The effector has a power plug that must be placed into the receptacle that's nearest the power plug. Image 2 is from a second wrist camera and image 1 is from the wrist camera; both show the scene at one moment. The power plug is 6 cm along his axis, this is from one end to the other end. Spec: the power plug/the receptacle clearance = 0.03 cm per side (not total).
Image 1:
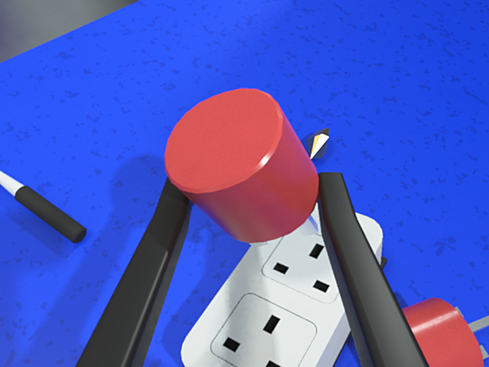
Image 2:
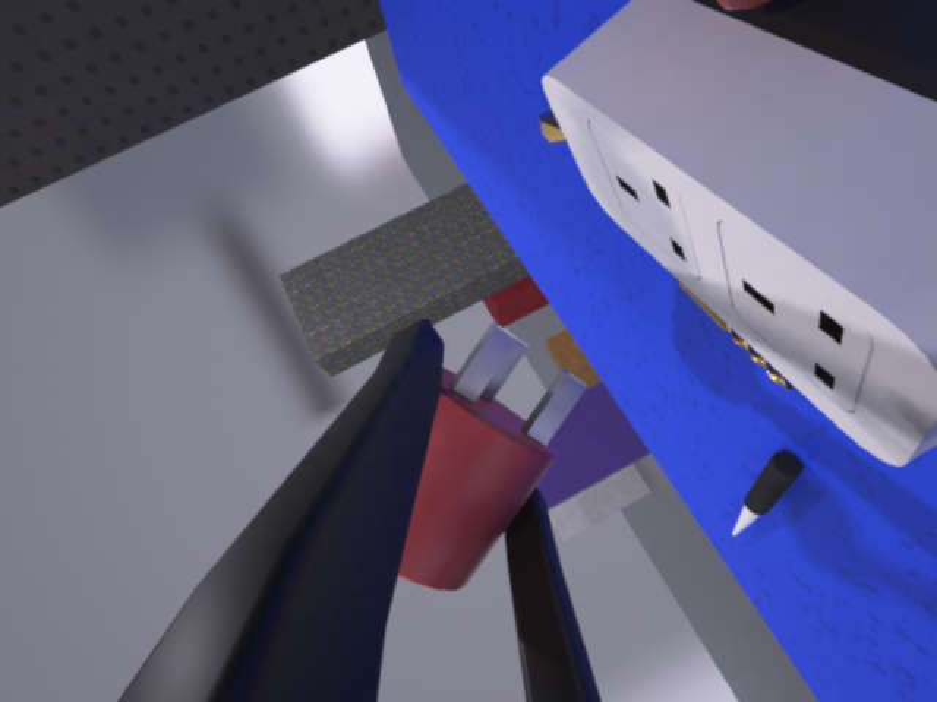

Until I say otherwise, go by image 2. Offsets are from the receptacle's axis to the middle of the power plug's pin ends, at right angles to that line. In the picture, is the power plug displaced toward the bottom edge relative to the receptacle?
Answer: Yes
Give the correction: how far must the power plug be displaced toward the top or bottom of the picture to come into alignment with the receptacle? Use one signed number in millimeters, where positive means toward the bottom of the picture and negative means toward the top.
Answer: -10 mm
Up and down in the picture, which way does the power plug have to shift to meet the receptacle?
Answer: Up
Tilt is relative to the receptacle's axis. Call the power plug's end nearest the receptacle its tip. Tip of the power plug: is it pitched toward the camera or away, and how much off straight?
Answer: Away, 4°
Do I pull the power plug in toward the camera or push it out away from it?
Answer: Push it out away from the camera, 2 mm.
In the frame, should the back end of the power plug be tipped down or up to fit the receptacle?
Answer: up
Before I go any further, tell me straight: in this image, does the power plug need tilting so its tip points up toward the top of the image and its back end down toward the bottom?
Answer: No
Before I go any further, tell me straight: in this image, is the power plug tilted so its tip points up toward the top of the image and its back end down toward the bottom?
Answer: Yes
